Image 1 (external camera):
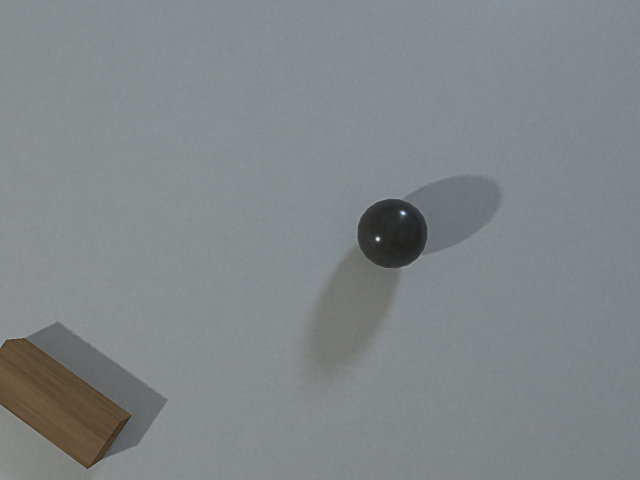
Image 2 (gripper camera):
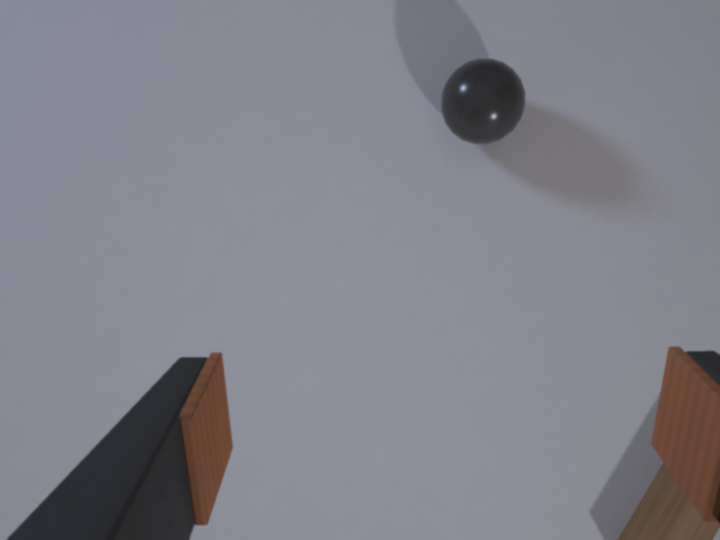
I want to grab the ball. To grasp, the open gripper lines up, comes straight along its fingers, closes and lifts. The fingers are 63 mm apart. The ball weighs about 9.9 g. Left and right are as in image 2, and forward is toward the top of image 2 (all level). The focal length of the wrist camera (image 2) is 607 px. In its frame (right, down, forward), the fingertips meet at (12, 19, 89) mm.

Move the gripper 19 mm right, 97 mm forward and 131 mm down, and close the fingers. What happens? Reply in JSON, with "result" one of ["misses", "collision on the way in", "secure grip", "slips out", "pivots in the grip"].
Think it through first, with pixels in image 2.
Open fingertips: (366, 88) and (536, 84)
Their height above the table: 21 mm
Way in: clear.
The fingers overlap it by 13 mm from their tips.
Width at the pads: 30 mm
Once gripped, the pads press on it about 10° from head-on.
Weight: about 9.9 g
Center of mass: (482, 102)
The pads can hold that.
Answer: {"result": "secure grip"}
